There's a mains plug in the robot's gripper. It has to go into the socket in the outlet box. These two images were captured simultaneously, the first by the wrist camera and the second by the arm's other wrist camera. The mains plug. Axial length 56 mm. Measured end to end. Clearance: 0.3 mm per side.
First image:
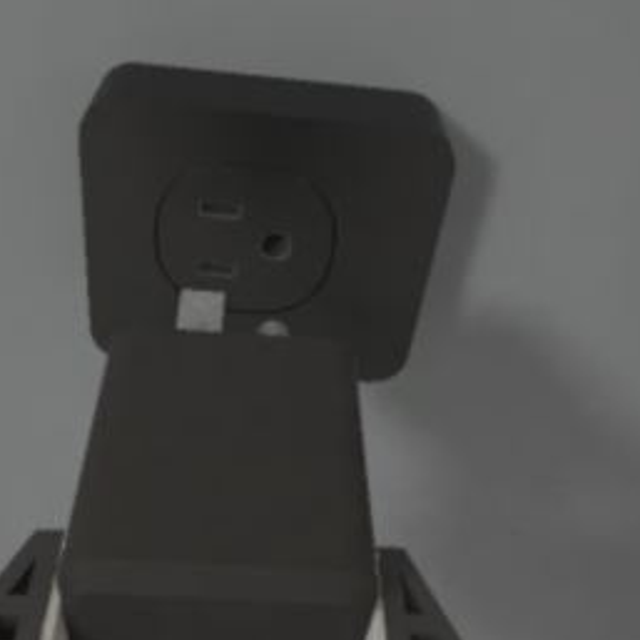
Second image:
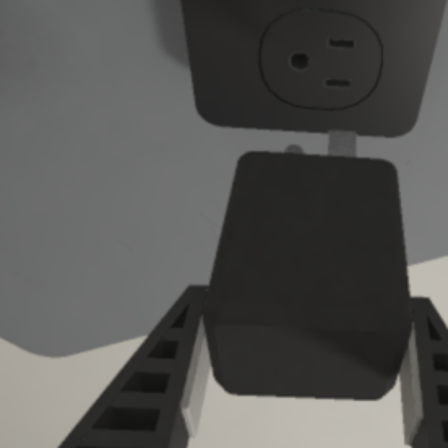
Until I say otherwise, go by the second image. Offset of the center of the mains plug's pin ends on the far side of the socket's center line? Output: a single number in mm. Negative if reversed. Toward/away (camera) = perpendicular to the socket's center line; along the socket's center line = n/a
+3.3
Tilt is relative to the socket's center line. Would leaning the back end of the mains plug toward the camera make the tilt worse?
Yes
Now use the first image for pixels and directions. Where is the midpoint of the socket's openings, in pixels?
(244, 243)
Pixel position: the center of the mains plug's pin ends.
(235, 329)
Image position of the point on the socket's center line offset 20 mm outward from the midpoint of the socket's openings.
(239, 301)
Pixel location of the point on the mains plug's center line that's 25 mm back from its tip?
(228, 445)
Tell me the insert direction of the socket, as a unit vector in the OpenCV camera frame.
[0.02, -0.65, 0.76]
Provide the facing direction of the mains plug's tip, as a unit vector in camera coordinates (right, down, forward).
[0.01, -0.70, 0.72]
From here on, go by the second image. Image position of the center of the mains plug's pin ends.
(318, 152)
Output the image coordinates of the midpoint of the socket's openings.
(321, 63)
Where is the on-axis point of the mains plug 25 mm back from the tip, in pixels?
(314, 228)
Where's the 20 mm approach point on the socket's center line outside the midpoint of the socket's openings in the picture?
(319, 108)
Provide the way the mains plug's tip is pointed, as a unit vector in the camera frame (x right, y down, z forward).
[0.01, -0.70, 0.72]
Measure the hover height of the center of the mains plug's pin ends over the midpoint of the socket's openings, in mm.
32.9
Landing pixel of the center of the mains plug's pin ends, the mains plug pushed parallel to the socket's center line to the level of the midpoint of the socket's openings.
(320, 73)
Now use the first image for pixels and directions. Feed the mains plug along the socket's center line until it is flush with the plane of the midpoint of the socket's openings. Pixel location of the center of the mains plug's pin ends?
(245, 227)
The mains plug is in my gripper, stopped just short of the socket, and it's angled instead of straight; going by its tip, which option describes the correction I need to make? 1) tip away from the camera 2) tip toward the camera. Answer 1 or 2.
1
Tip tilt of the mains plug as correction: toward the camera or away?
As correction, the tip should be tilted 3.6° away from the camera.
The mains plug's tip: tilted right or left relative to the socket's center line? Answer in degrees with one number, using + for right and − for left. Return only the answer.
-1.5
